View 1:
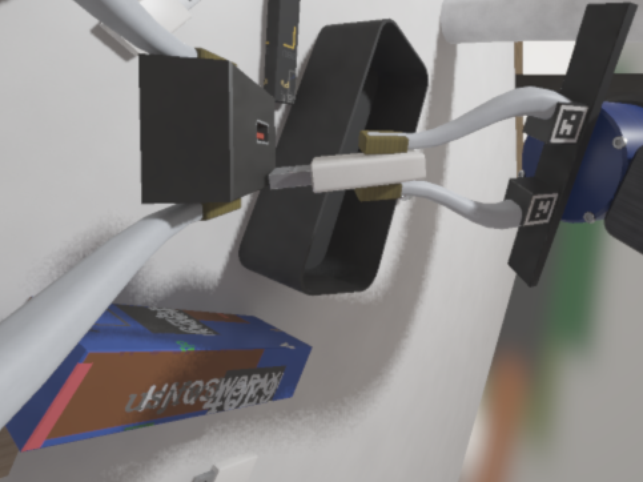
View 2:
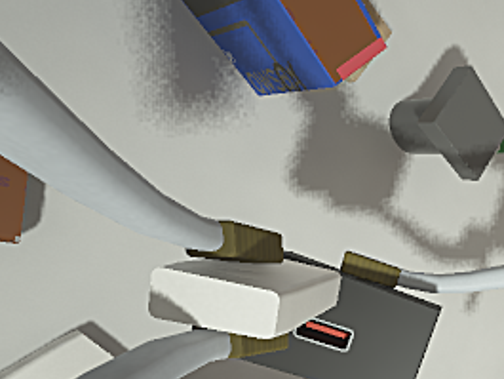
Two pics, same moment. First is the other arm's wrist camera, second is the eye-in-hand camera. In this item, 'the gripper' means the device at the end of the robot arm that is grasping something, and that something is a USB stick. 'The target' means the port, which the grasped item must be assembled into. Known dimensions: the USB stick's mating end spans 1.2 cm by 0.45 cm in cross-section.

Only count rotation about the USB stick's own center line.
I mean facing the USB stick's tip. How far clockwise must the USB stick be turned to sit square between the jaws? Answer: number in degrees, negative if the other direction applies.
14

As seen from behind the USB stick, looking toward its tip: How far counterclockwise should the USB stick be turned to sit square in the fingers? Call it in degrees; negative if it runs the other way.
14

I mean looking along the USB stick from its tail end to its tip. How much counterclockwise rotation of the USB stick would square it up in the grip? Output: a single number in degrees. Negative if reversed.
14
